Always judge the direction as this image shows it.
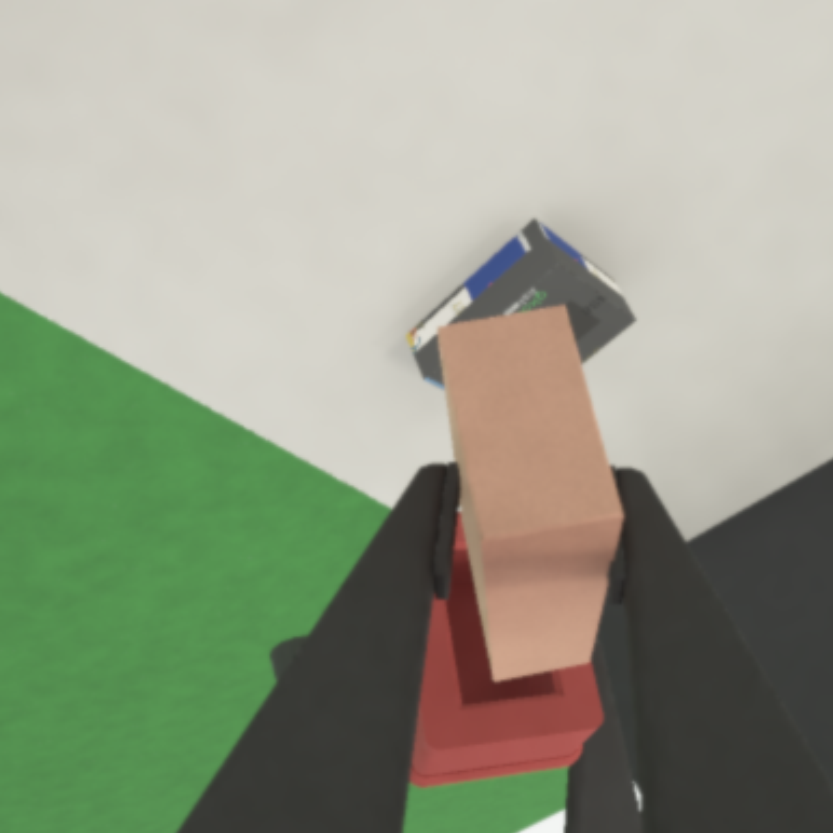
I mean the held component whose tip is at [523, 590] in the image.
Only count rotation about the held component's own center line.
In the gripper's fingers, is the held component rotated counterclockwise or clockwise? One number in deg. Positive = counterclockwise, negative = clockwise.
13
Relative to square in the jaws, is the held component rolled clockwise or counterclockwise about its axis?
Counterclockwise
